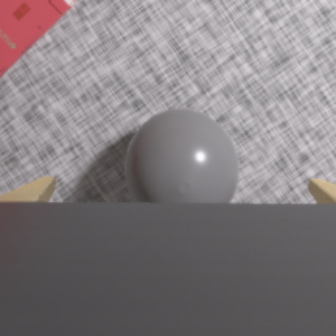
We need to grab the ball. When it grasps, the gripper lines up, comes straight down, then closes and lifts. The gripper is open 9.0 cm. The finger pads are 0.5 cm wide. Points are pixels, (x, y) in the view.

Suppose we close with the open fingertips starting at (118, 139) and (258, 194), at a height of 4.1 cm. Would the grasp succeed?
Yes.
